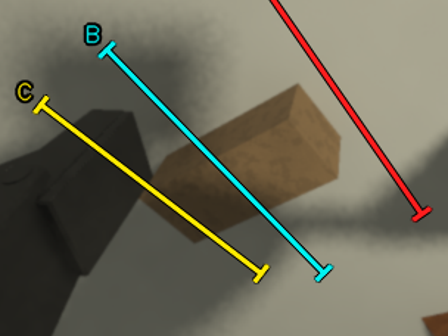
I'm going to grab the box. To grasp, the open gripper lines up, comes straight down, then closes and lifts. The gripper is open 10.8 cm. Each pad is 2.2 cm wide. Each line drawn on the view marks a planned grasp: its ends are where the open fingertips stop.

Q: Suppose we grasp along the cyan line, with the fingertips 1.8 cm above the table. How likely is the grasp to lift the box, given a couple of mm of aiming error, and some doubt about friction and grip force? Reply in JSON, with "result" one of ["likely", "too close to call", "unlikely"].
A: {"result": "likely"}
